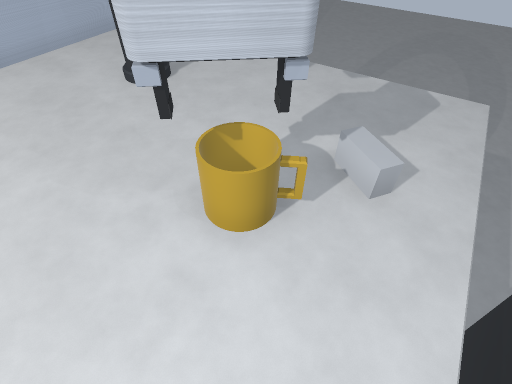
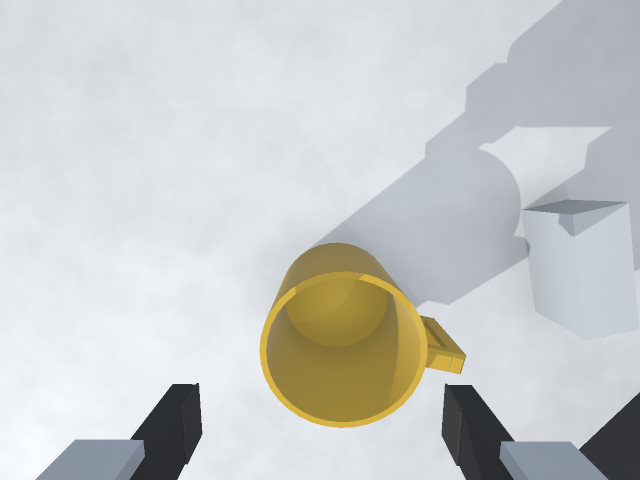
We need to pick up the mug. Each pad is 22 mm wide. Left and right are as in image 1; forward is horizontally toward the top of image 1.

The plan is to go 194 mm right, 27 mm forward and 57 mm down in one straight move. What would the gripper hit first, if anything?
Nothing
